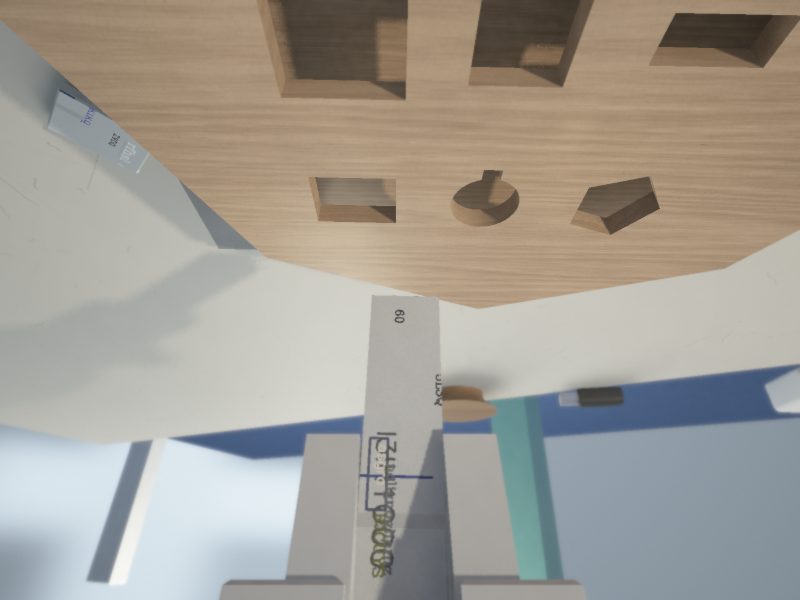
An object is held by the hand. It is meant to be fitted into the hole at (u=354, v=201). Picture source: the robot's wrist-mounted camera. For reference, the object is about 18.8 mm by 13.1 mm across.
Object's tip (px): x=405, y=307
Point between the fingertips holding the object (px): x=401, y=450
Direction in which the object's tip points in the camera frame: [0.03, -0.86, 0.51]
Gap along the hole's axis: 25.0 mm
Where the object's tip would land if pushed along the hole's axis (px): x=406, y=239
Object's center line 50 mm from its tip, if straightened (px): x=401, y=493
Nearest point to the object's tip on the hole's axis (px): x=347, y=273
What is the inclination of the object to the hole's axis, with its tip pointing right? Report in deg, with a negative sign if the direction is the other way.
0
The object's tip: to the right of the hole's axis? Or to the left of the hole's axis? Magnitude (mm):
Right, 16.4 mm
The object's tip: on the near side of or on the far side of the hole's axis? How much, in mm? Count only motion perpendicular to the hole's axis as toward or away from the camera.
Far side, 16.1 mm
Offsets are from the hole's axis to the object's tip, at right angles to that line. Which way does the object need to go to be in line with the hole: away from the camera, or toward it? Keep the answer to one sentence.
It needs to go toward the camera.
